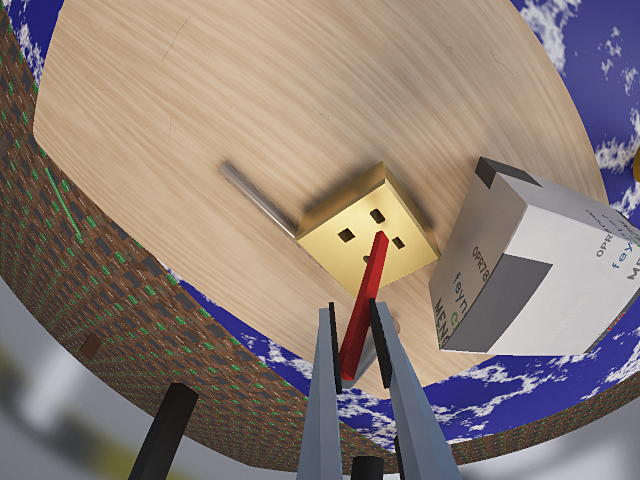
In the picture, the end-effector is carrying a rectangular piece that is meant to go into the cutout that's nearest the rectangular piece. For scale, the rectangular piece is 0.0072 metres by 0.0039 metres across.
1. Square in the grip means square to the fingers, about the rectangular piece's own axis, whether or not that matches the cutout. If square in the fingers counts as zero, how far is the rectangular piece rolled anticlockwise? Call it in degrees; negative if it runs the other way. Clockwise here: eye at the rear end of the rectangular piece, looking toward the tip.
33
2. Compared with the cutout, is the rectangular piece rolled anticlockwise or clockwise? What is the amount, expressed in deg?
3 degrees clockwise
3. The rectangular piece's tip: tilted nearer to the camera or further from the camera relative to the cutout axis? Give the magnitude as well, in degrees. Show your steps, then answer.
If it were straight, the rectangular piece would be seen about 34° from end-on
It's seen about 38° from end-on
Its rear end leans 38 - 34 = 4° further from the camera, so its tip points nearer to the camera
=> 4 degrees nearer
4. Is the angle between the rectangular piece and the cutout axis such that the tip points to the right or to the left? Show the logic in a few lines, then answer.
Tip at [382, 236]
50 mm back along its center line: [360, 320]
If it were straight, that would be at [386, 316]
The difference has a component of 26.2 px to the left
At about 2.82 px/mm, that's 26.2 / 2.82 = 9.3 mm
Its rear end leans asin(9.3 / 50) = 11° that way, so its tip points to the right
=> Right
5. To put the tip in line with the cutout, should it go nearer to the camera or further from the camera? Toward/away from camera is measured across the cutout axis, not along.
Nearer
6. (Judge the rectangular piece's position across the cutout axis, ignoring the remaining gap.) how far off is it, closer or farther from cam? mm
farther, 6.1 mm
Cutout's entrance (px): [377, 216]
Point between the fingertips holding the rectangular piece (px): [351, 309]
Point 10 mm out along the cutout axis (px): [378, 227]
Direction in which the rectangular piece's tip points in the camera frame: [0.32, -0.61, 0.73]
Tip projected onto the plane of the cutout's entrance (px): [381, 226]
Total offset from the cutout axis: 6.4 mm
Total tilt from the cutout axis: 11 degrees
